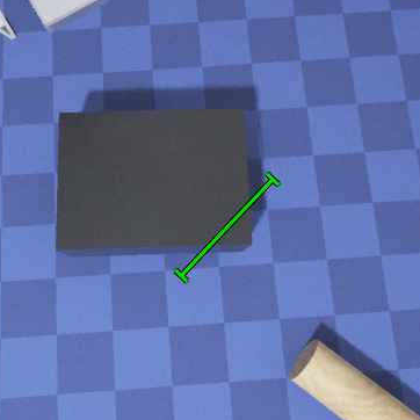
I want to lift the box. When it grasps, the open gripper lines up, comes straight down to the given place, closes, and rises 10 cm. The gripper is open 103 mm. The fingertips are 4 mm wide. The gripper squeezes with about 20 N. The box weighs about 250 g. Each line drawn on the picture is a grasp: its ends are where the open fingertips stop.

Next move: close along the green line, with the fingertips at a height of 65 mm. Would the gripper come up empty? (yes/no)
yes
